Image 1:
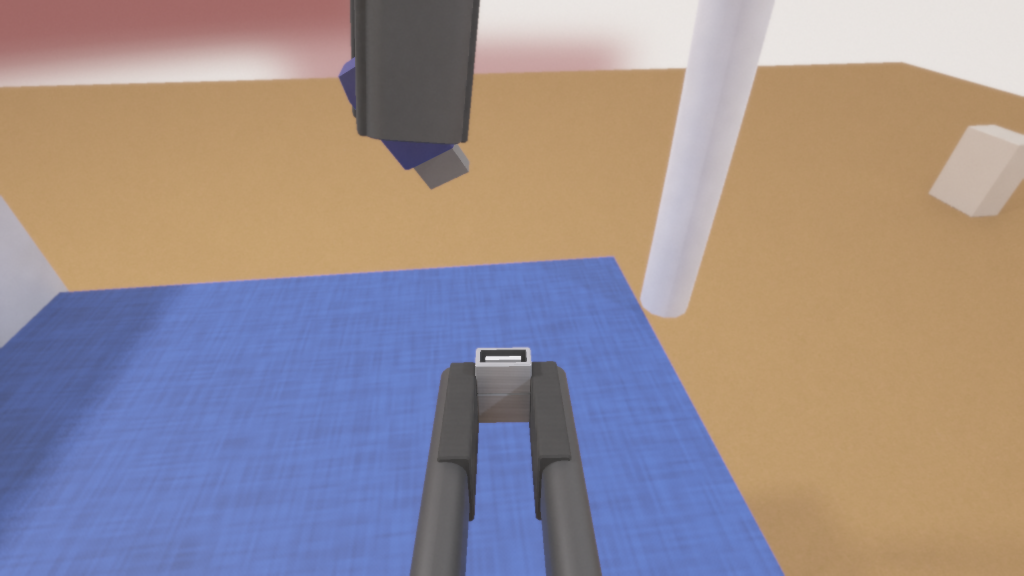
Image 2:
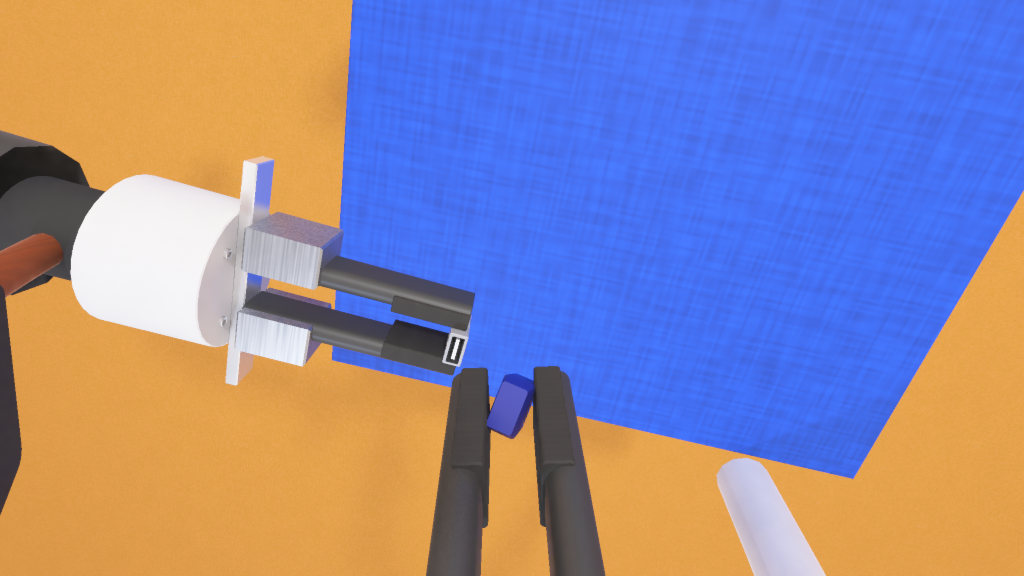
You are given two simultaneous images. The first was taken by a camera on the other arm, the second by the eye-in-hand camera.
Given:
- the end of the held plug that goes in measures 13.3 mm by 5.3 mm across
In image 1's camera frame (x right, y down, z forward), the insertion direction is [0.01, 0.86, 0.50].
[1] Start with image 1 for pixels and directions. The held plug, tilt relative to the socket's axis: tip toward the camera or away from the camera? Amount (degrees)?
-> away, 16 deg

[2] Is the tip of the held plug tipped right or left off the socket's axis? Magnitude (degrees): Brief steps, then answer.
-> Tip at (450, 176)
10 mm back along its center line: (431, 150)
If it were straight, that would be at (448, 142)
The difference has a component of 17.0 px left
At about 3.52 px/mm, that's 17.0 / 3.52 = 4.8 mm
Its tail end leans asin(4.8 / 10) = 29° that way, so its tip points right
Answer: right, 29 deg

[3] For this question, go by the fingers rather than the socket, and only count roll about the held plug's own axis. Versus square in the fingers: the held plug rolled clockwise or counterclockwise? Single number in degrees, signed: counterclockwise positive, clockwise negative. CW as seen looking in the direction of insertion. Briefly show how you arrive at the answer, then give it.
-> Across its tip, its midline runs from (431, 184) to (469, 166)
Square in the fingers, that would run from (432, 189) to (468, 162)
So it's rolled about 24° clockwise
Answer: -24

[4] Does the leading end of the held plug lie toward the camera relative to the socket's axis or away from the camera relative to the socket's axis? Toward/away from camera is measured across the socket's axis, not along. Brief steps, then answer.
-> Image 1: tip at (450, 176), socket at (503, 355)
Image 2: tip at (520, 398), socket at (455, 350)
Let g be the gap along the axis, d the offset away from image 1's camera, and s the offset to the right in image 1
s ≈ -13.6 mm
In image 1 it looks 53.2 mm out along the axis: 0.78 g + 0.63 d + 0.04 s = 53.2
In image 2 it looks 26.8 mm across the axis (right is positive): 1.0 d - 0.02 s = 26.8
Solving: g = 47.5 mm, d = 26.5 mm
Answer: away

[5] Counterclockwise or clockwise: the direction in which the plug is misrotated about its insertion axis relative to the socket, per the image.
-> clockwise

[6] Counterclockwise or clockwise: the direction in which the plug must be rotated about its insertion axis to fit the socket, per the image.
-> counterclockwise

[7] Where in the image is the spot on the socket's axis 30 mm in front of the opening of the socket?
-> (502, 268)

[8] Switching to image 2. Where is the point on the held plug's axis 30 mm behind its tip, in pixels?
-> (510, 405)

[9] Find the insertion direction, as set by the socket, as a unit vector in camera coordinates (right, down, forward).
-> [0.00, -0.38, 0.93]

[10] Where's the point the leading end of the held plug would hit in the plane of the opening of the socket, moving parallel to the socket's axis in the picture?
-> (517, 336)

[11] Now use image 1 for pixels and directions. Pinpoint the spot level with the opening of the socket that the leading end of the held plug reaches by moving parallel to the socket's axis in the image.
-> (459, 309)

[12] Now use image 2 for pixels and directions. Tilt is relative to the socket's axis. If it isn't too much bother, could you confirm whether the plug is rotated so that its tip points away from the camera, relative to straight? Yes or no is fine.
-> Yes

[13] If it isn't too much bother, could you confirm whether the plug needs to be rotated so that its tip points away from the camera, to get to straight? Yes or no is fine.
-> No
